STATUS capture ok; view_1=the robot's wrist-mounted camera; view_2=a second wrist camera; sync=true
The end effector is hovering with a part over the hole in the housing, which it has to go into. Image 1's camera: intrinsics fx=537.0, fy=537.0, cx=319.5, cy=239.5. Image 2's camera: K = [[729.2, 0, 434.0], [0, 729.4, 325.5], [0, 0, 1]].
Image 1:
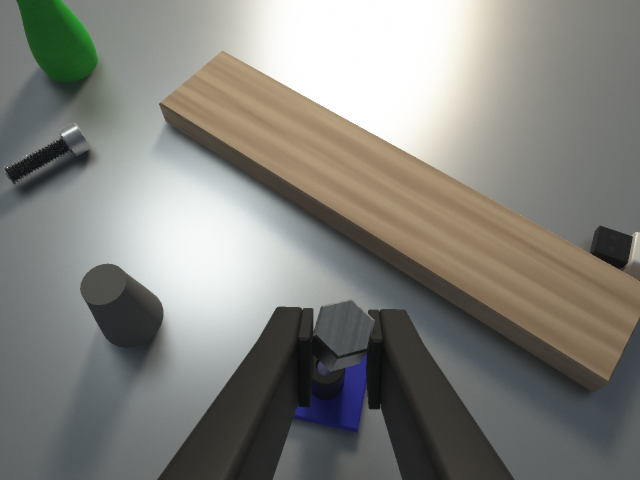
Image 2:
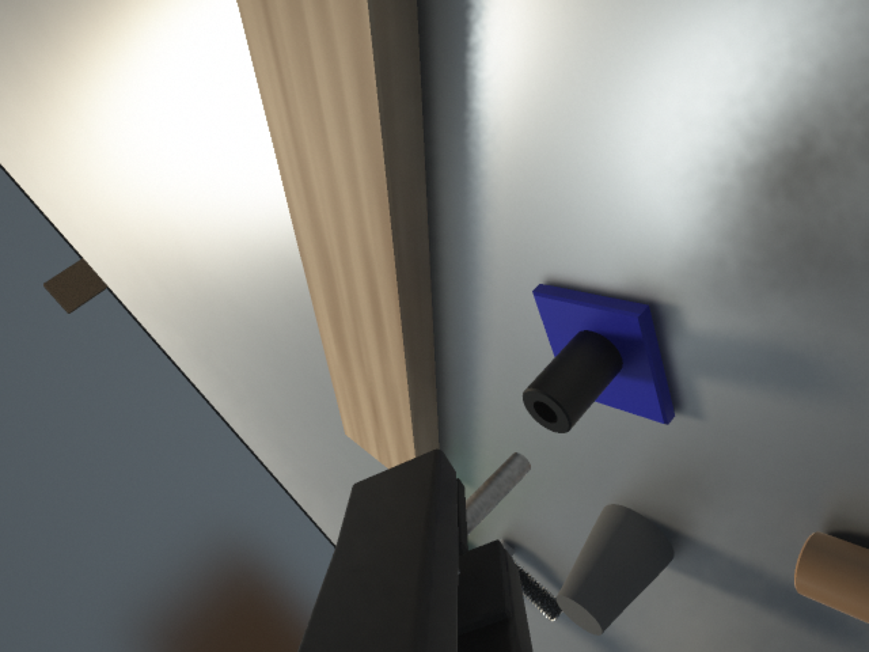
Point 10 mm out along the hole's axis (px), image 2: [514, 446]
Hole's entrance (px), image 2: [545, 412]
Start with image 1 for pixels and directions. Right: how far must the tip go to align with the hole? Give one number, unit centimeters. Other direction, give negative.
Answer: 0.01
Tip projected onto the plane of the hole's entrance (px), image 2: [561, 415]
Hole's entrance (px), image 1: [325, 365]
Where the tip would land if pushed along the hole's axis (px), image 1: [325, 380]
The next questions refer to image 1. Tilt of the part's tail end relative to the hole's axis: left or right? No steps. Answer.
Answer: Right
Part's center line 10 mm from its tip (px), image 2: [487, 496]
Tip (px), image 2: [521, 462]
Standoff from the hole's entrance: 1.29 cm
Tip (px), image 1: [325, 367]
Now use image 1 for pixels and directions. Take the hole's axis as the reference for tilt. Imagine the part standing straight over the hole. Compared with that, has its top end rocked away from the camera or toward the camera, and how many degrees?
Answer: Toward the camera, 4 degrees.
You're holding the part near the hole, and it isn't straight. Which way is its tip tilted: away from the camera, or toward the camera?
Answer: away
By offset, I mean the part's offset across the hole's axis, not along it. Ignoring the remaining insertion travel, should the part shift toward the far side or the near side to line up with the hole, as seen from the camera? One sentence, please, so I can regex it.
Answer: It should shift toward the far side.
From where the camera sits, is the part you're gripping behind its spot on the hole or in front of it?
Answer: In front
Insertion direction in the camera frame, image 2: [0.65, -0.61, 0.45]
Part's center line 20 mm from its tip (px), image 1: [334, 348]
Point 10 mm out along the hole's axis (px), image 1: [325, 354]
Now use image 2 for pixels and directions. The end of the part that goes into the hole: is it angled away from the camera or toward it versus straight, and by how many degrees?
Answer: Away from the camera, 7°
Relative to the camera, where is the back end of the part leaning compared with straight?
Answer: Toward the camera
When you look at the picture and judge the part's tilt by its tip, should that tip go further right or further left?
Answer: The tip should go further left.
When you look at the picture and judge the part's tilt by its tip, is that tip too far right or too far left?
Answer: The tip is too far right.
